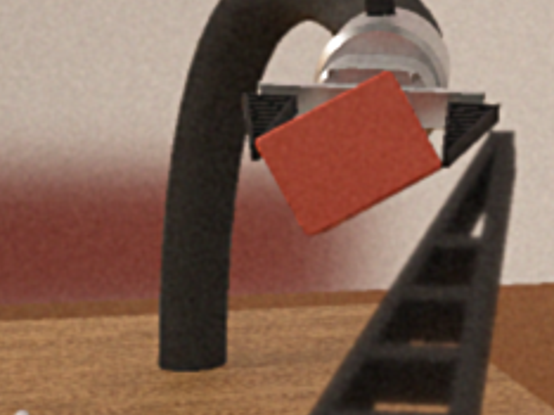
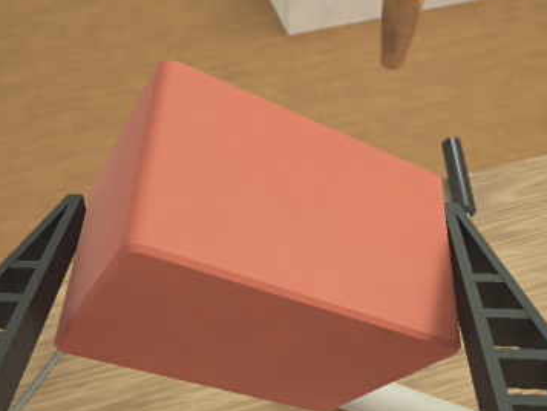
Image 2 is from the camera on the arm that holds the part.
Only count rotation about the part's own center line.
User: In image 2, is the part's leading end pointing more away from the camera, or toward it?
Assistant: Away
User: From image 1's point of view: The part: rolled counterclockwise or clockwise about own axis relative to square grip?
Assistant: Counterclockwise
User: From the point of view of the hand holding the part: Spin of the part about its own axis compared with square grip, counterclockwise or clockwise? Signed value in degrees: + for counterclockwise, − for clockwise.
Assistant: -31
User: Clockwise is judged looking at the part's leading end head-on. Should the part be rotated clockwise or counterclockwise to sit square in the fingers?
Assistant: Clockwise
